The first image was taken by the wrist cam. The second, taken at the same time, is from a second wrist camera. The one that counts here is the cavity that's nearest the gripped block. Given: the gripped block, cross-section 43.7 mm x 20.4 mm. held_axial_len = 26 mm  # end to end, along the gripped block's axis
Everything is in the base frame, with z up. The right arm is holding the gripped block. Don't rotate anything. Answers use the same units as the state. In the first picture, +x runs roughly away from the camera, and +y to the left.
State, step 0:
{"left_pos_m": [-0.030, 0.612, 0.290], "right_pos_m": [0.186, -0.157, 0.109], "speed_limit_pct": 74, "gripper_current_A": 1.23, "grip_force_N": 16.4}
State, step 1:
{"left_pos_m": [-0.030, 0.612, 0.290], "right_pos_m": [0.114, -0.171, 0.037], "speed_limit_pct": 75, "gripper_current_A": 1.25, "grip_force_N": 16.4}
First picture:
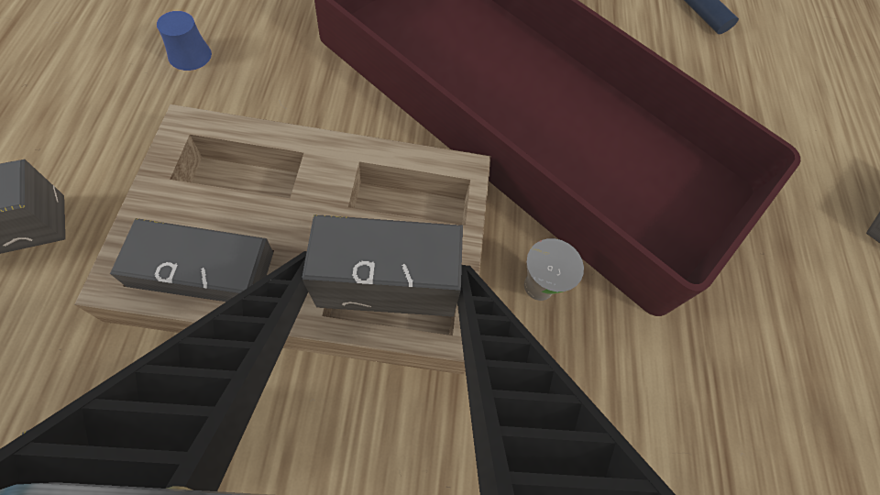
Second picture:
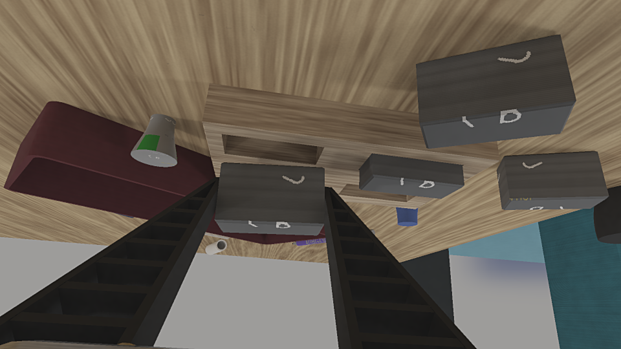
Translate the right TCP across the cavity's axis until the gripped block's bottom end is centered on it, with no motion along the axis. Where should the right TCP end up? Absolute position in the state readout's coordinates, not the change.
[0.113, -0.173, 0.037]
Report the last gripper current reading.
1.25 A
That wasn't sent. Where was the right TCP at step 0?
[0.186, -0.157, 0.109]
